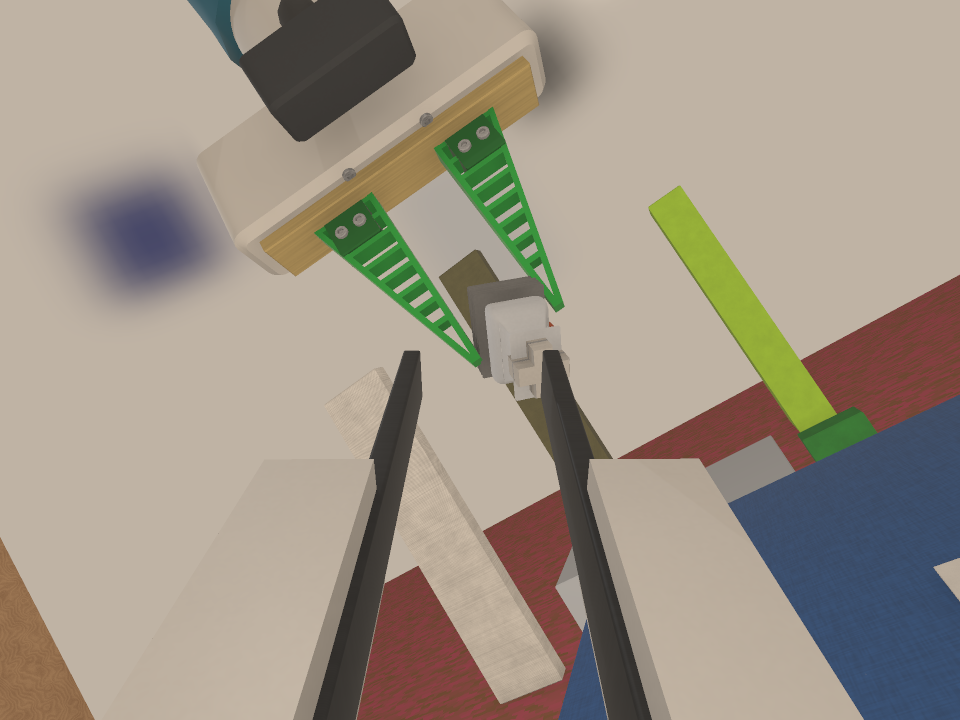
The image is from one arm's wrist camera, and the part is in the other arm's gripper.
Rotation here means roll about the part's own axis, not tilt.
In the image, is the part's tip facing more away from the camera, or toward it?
Toward

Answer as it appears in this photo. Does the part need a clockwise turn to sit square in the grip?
No

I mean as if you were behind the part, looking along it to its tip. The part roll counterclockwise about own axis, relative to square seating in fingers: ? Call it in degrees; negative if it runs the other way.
26

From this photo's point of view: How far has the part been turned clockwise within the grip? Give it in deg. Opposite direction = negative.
26

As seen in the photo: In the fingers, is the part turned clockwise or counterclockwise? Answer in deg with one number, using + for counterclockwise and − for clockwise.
-26
